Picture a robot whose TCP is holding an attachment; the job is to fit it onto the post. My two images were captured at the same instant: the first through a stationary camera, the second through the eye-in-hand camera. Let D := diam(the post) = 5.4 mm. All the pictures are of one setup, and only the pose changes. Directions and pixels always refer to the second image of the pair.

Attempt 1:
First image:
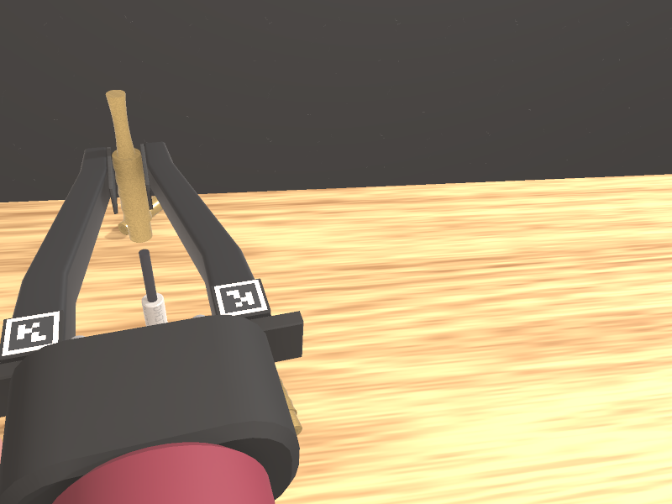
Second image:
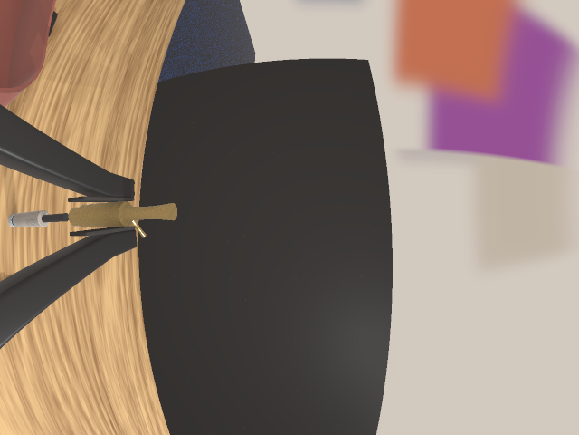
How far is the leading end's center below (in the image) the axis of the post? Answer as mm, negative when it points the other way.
0.0
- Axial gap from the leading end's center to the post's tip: 10.6 mm

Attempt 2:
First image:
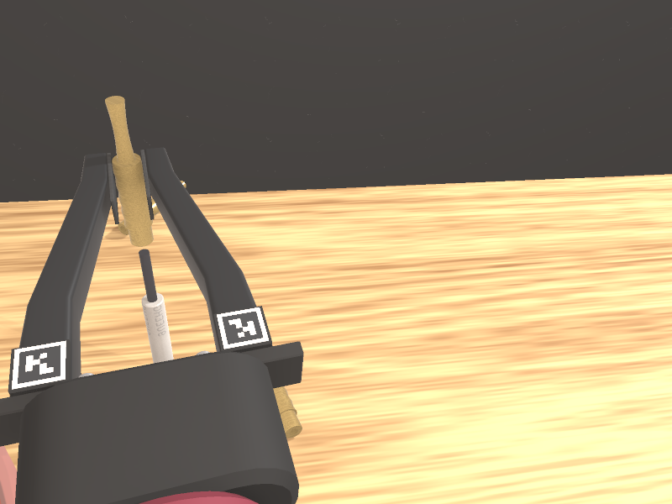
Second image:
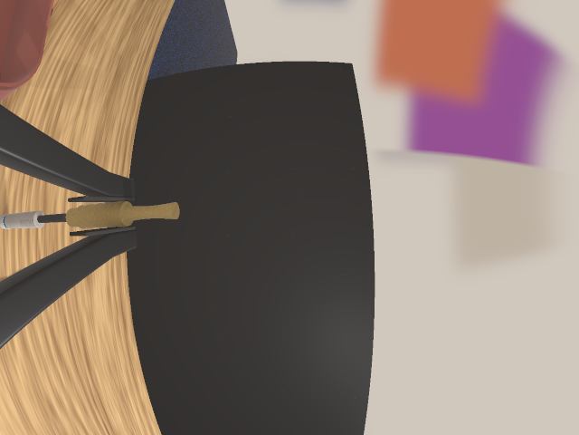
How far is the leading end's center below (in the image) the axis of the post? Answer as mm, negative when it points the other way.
0.2
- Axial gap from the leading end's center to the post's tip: 9.1 mm

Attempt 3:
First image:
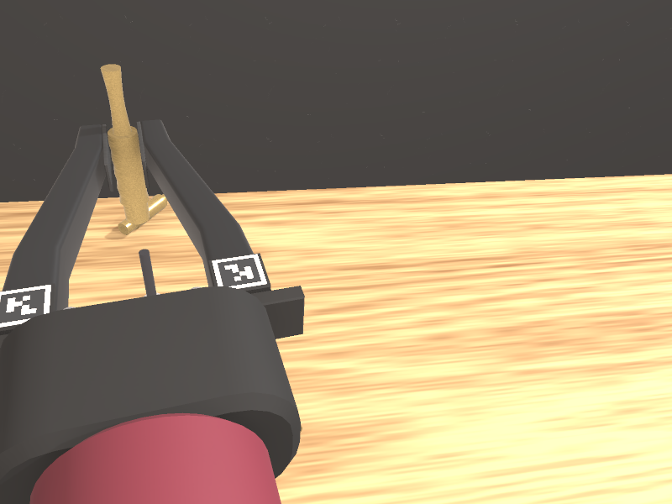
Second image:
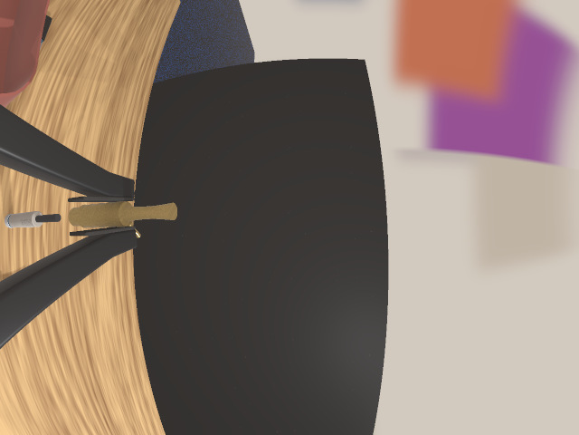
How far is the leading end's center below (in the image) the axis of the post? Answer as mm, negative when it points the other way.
0.1
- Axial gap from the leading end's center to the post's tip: 21.9 mm
